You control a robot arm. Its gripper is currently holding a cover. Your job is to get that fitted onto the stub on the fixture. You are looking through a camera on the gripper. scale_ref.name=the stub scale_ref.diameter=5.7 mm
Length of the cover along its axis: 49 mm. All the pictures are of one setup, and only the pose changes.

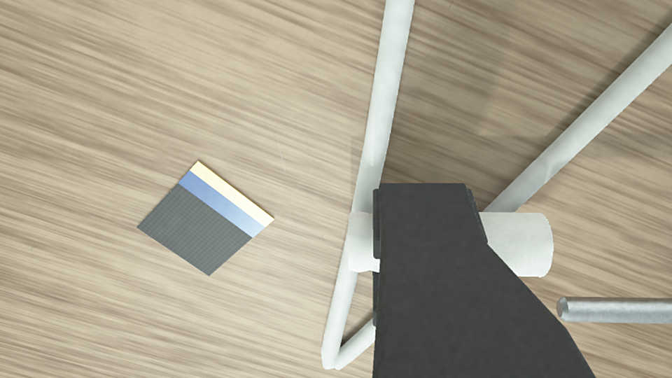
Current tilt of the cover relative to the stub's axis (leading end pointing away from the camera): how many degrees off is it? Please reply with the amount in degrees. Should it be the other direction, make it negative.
1
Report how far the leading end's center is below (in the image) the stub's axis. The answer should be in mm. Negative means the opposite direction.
-15.4

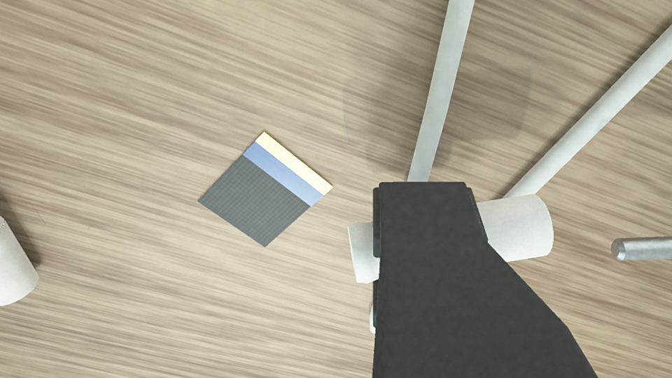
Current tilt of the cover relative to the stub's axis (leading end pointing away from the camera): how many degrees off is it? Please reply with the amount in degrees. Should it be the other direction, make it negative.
1
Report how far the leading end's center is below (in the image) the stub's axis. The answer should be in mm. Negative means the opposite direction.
-7.2

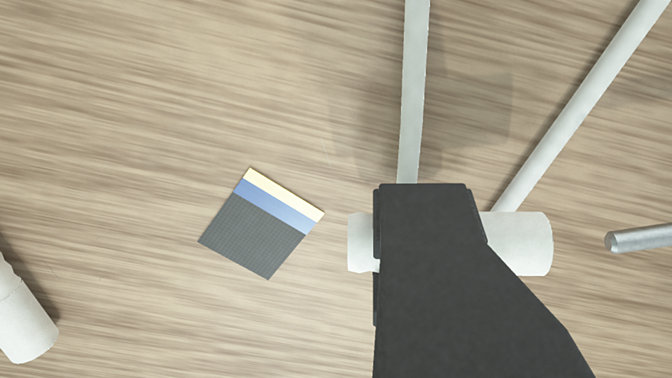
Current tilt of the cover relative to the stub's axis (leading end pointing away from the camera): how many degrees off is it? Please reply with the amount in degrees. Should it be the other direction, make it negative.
2
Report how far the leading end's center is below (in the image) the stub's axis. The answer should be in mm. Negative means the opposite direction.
-2.3

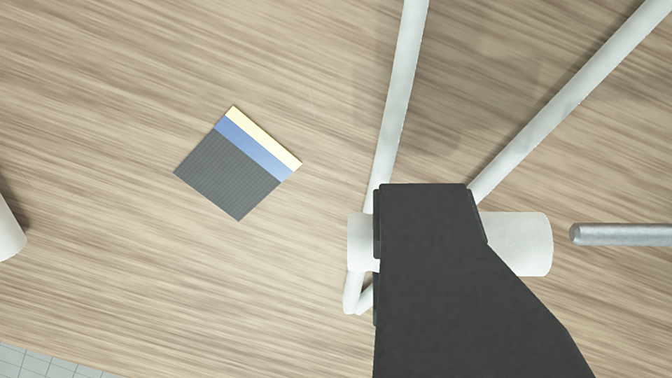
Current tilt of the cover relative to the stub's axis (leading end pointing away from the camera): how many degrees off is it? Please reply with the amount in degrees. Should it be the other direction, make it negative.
0
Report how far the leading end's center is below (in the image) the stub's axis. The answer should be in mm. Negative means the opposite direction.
2.6

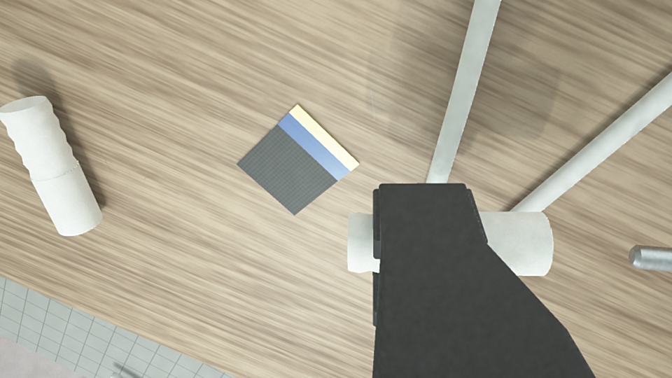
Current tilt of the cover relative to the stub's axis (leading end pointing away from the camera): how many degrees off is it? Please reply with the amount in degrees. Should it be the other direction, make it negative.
7
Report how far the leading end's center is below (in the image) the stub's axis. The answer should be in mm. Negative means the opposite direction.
-1.1

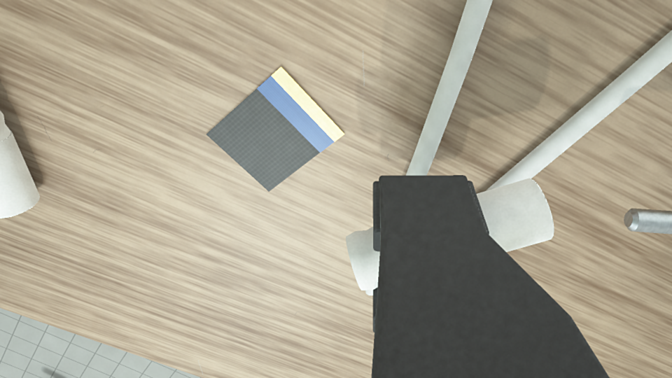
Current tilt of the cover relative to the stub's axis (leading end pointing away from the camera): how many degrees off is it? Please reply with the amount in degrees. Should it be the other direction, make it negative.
-5
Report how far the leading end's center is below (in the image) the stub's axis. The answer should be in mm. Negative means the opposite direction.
-1.2

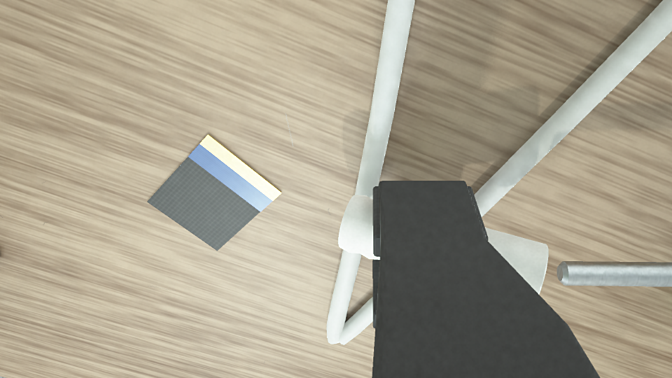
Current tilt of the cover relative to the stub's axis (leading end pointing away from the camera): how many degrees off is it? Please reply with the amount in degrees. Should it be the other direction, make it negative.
-8
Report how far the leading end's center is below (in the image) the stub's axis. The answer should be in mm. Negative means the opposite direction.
0.8

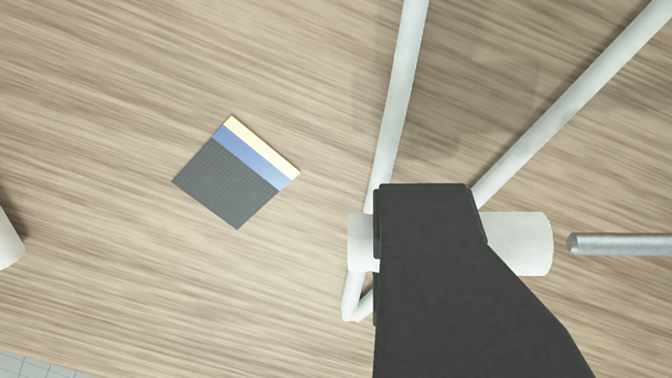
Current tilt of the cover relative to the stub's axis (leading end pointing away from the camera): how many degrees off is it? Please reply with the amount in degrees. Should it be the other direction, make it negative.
0
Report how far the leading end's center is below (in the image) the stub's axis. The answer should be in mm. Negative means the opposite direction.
0.0
